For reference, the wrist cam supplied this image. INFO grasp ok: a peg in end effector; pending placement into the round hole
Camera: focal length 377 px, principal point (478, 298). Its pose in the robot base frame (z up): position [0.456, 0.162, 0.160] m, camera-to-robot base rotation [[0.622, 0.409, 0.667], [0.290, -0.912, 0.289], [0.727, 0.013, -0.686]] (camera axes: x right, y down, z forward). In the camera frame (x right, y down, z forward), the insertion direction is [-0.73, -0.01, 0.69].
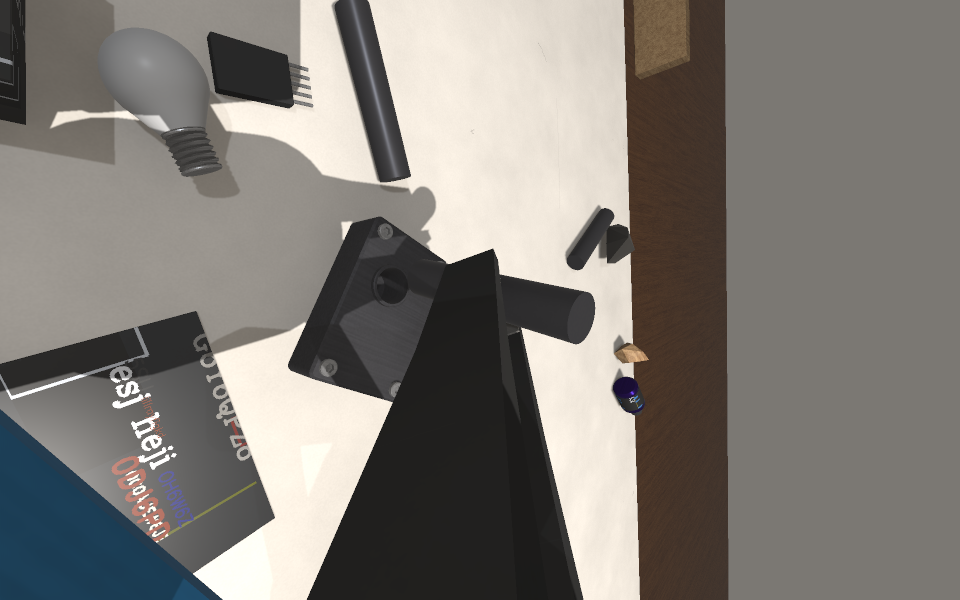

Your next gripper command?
Tilt the peg's rear end 10° toward the top of the picture, pivoting on its tip. Move the peg 3.1 mm toward the bottom of the picture and 5.3 mm nearer to the camera. Then guide it straight in.
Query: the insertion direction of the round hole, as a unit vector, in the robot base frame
[0.00, 0.00, -1.00]
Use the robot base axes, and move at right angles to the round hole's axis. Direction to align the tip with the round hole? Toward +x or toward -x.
-x
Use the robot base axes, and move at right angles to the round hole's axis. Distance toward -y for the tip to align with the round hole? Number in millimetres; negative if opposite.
5.2
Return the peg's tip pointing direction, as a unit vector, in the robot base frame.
[-0.07, 0.17, -0.98]
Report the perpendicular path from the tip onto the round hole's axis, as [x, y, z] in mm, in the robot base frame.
[-3.2, -5.2, 0.0]
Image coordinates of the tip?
(422, 277)
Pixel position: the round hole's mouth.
(392, 285)
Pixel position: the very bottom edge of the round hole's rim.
(393, 304)
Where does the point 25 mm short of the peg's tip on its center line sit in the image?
(464, 288)
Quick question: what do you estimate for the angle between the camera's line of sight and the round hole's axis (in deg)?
34
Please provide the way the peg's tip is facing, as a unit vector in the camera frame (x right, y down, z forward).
[-0.71, -0.19, 0.68]
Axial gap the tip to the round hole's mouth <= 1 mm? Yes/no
no
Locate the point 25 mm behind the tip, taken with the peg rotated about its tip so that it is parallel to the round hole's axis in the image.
(465, 275)
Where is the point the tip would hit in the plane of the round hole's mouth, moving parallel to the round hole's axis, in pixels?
(402, 278)
